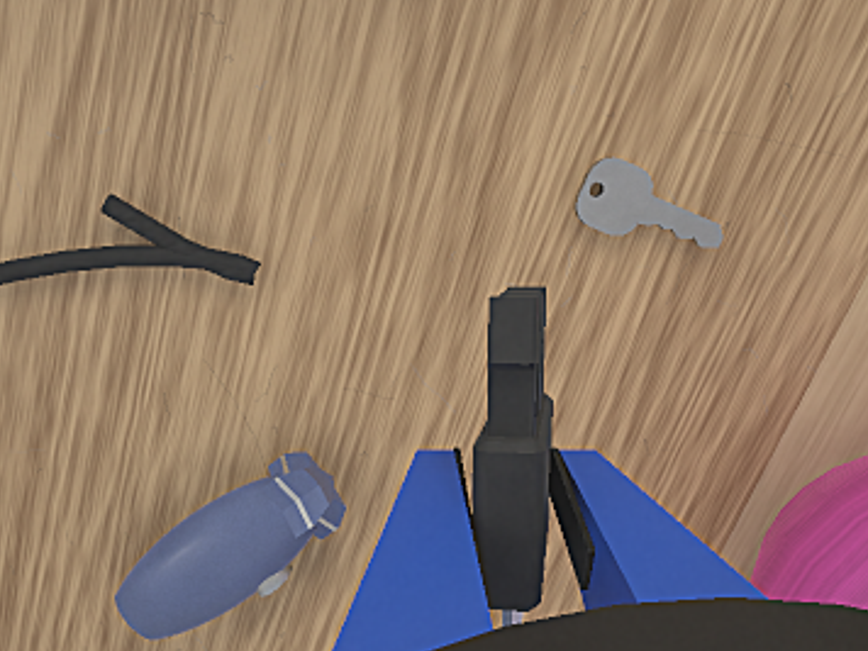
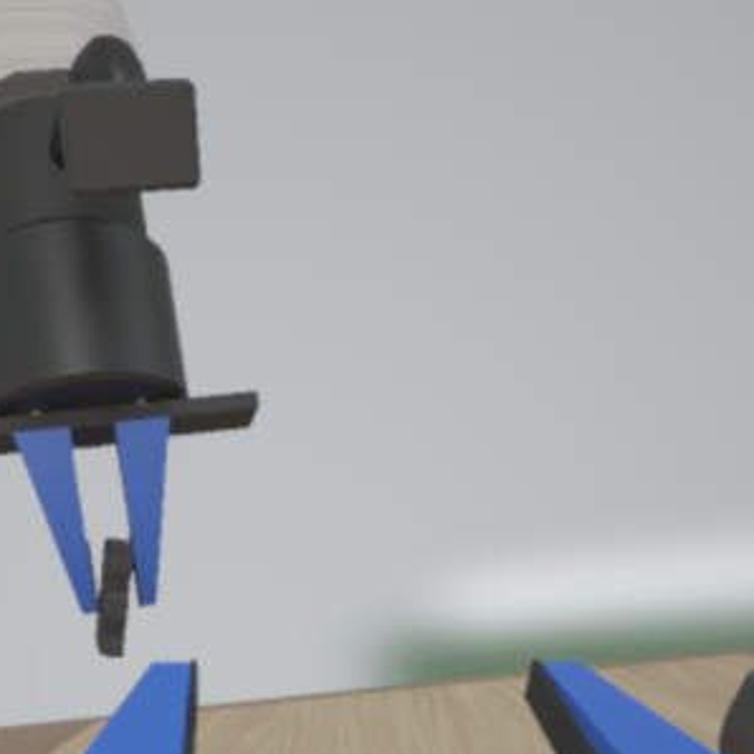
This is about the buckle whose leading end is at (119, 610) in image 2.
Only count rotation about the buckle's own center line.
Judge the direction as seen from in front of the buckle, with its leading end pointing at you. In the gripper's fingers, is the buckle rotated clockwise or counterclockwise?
Clockwise
